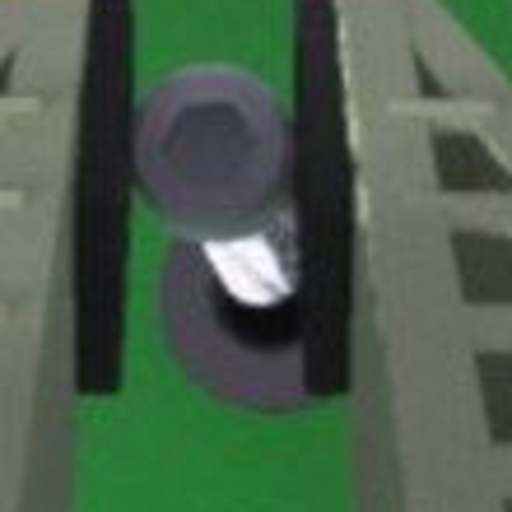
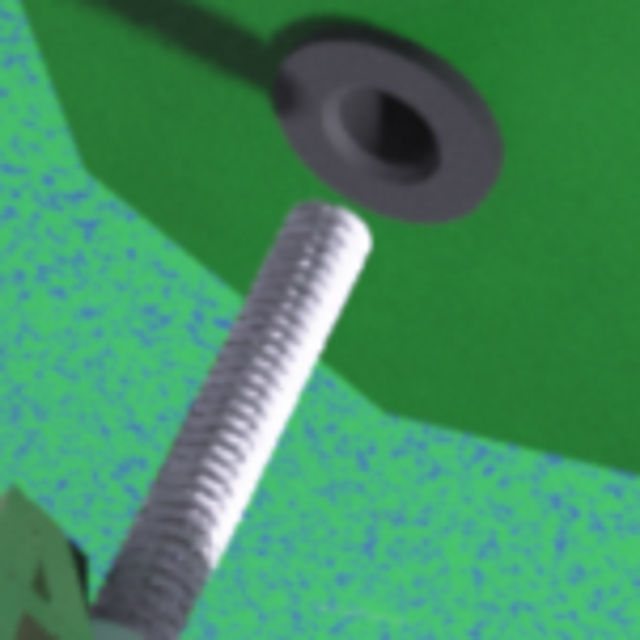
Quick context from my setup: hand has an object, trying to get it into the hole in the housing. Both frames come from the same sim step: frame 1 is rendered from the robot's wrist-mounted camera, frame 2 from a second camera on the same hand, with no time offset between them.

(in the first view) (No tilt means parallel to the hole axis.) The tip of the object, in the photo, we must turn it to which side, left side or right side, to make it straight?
left

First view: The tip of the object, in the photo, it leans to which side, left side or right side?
right

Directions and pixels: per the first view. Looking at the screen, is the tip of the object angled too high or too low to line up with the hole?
Too high

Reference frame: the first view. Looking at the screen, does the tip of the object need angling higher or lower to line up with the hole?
Lower

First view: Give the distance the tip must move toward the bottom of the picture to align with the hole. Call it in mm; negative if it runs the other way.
0

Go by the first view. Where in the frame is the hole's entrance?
(273, 293)

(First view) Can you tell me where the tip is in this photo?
(262, 260)

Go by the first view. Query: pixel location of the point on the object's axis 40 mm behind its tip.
(213, 154)

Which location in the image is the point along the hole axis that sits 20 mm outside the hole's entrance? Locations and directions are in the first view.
(270, 217)

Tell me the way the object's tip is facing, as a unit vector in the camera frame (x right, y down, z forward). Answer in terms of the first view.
[0.09, 0.21, 0.97]

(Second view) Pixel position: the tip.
(329, 229)

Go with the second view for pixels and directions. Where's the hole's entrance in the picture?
(381, 135)

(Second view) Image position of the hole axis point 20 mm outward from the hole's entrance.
(244, 344)

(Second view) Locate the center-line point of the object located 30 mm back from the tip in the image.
(161, 568)

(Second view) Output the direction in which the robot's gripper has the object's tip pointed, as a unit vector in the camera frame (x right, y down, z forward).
[0.40, -0.79, 0.47]

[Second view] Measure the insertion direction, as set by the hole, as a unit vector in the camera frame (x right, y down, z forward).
[0.50, -0.77, 0.39]

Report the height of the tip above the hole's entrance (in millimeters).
9 mm

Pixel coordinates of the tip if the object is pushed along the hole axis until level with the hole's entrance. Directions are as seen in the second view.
(385, 142)

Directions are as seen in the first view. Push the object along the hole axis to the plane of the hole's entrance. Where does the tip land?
(264, 291)

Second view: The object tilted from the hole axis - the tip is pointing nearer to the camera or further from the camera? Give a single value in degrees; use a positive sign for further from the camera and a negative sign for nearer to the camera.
5

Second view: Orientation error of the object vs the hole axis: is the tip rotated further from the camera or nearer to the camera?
further
